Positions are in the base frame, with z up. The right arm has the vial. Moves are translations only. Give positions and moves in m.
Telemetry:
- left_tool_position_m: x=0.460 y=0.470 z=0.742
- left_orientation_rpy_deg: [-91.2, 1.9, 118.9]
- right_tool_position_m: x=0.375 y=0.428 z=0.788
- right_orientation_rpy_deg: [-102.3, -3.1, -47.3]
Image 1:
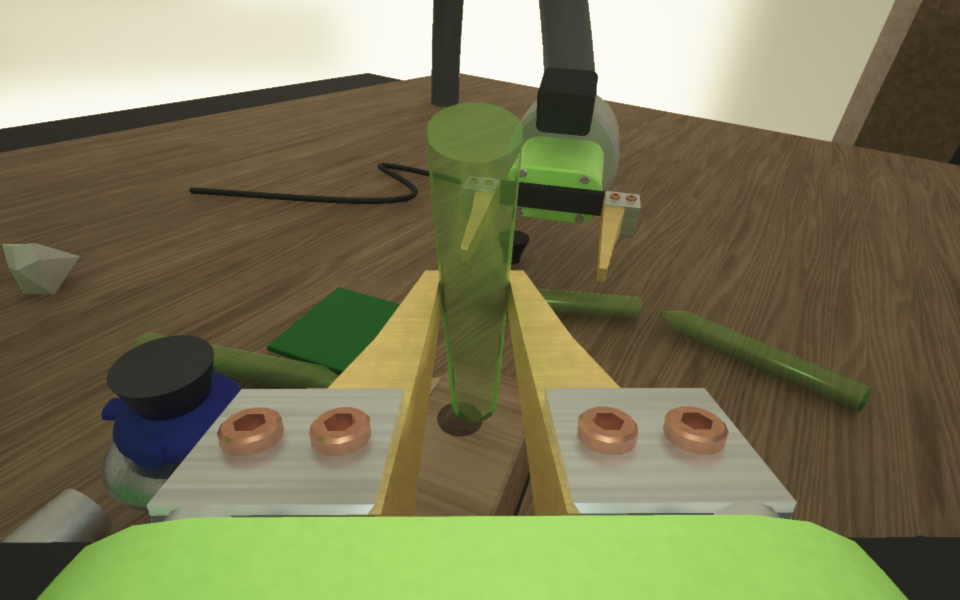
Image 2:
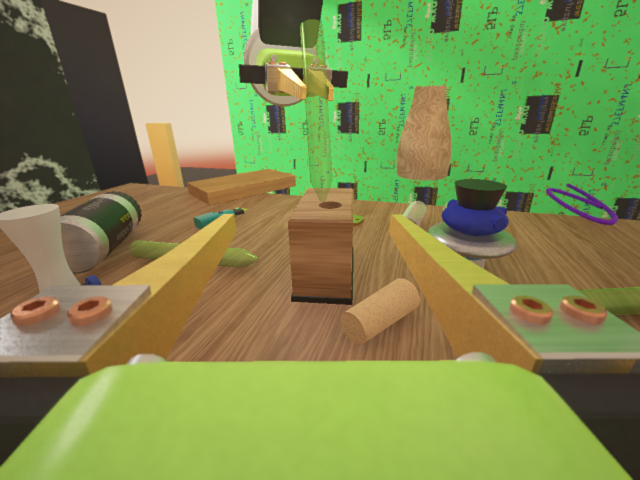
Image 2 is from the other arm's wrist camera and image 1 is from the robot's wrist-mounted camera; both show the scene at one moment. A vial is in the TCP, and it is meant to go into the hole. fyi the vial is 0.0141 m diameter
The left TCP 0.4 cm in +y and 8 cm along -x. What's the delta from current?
x=-0.080 y=0.004 z=0.000
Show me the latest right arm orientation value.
[-102.3, -3.1, -47.3]
